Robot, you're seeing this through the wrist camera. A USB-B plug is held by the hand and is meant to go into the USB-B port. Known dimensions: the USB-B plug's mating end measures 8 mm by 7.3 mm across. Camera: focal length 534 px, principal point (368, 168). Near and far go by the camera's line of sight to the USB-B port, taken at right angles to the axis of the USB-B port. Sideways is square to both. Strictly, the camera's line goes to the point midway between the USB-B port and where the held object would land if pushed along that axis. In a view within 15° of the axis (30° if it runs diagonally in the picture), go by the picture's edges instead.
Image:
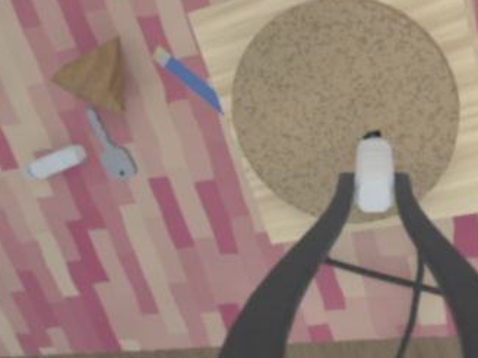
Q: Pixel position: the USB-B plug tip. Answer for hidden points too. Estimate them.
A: (374, 146)
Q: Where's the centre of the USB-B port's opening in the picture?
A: (373, 141)
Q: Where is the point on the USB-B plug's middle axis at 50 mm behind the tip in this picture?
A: (374, 194)
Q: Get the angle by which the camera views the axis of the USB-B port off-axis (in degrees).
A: 22°
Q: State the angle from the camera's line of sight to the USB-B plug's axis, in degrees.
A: 18°
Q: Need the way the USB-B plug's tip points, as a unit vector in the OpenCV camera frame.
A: [0.01, -0.34, 0.94]
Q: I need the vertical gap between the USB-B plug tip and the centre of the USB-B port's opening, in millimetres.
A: 12 mm
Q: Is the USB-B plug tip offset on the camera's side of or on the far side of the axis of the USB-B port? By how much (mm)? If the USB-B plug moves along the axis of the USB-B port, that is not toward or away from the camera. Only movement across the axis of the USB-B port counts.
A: Camera's side, 3 mm
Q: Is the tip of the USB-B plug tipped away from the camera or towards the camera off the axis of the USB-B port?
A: Away
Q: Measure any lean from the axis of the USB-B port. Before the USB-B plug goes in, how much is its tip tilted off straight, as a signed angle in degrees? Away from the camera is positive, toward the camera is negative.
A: +7°
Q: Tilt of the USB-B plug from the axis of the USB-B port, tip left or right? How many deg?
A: Left, 8°
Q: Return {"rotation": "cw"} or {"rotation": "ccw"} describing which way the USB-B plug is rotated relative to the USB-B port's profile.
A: {"rotation": "cw"}
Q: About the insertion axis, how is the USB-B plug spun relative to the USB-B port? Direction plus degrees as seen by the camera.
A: CW 15°
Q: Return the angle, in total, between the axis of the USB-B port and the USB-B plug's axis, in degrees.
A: 11°
